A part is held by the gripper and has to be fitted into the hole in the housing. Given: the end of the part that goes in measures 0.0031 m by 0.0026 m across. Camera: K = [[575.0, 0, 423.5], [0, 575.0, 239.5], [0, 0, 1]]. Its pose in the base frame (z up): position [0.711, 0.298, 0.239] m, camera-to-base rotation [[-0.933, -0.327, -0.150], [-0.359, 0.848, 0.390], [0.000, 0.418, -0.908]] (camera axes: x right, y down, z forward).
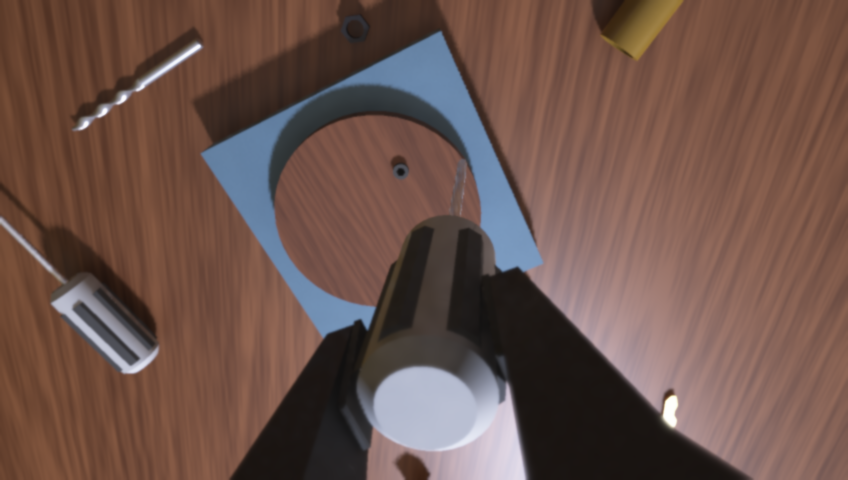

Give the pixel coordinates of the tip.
(462, 162)

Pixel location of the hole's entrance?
(400, 172)

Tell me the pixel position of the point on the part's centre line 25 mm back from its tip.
(458, 186)

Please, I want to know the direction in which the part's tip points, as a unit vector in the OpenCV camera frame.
[0.10, -0.40, 0.91]

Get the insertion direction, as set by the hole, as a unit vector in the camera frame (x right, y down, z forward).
[0.00, -0.42, 0.91]

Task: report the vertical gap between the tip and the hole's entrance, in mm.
29.8

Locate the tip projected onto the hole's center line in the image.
(397, 199)

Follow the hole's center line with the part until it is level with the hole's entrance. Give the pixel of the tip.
(457, 139)

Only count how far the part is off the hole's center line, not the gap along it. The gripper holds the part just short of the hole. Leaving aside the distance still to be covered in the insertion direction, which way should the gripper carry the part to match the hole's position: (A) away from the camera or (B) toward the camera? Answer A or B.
A

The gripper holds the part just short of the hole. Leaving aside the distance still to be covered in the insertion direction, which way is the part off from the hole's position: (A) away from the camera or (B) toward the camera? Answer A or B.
B

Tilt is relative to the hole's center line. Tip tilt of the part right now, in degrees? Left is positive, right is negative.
-6°

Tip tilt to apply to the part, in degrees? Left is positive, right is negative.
+6°

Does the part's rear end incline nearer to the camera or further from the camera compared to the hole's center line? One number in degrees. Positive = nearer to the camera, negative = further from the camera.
1

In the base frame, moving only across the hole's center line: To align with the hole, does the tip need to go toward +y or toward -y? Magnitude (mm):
19.8 mm +y

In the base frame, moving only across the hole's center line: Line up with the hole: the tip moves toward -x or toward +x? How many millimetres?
15.7 mm +x

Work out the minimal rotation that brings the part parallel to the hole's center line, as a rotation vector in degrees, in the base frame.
[1, -6, 0]

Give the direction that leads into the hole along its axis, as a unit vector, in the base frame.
[0.00, 0.00, -1.00]

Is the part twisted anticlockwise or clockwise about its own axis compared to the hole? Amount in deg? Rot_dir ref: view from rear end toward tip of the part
Can't tell exactly from this view: probably between 12 degrees clockwise and 19 degrees anticlockwise. A closer look or another angle would help.
